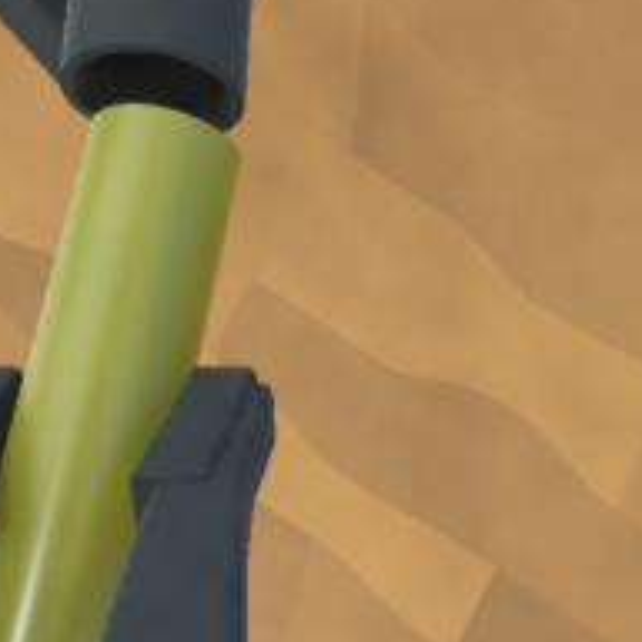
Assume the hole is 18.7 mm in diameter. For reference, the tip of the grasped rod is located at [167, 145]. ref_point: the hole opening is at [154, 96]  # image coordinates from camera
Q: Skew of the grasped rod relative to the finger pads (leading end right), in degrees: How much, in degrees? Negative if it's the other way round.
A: 8

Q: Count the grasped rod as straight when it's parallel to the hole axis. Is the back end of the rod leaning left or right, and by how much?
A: Left, 7°

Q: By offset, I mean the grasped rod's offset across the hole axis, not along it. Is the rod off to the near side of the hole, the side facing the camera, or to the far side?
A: far

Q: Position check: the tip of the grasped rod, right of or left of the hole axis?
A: right

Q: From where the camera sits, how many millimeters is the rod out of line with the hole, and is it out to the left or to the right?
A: 2.1 mm, to the right

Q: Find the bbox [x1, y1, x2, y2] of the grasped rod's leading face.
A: [91, 104, 241, 182]

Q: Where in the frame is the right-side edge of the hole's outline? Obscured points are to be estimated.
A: [232, 108]

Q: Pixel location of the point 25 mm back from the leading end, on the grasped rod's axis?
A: [123, 331]

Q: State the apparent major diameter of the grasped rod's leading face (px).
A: 156

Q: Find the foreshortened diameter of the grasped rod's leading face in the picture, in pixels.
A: 67

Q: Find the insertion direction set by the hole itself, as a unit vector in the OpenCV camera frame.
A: [-0.01, -0.95, 0.31]

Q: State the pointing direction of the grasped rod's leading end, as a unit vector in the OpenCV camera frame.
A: [0.12, -0.94, 0.31]

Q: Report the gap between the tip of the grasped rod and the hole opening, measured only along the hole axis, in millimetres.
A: 4.4

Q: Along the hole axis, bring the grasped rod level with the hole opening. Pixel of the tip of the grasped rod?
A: [170, 114]

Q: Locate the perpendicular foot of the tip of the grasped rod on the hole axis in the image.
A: [151, 127]

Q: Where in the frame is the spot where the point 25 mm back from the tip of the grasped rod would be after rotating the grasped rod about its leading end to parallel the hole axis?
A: [151, 333]

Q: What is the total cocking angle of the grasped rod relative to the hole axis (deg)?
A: 8
